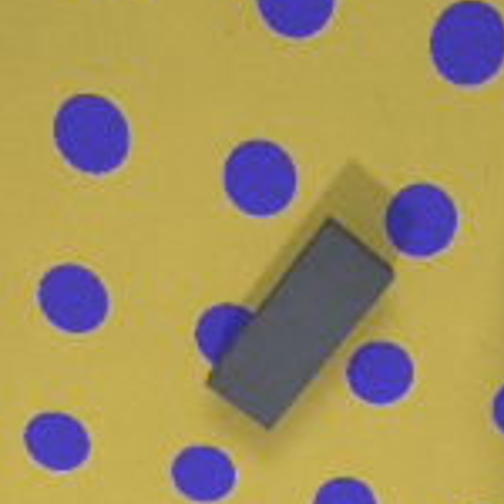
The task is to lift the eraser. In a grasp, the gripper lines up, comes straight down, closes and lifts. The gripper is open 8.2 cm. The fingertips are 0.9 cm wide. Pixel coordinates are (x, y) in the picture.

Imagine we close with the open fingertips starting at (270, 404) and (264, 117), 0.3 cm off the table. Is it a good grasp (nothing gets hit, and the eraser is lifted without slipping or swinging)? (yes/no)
no
